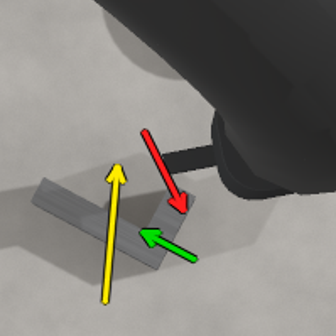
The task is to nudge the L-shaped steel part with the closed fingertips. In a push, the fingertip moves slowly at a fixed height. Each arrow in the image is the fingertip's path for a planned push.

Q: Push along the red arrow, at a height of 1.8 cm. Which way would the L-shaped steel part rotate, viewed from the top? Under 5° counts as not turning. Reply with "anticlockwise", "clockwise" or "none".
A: clockwise
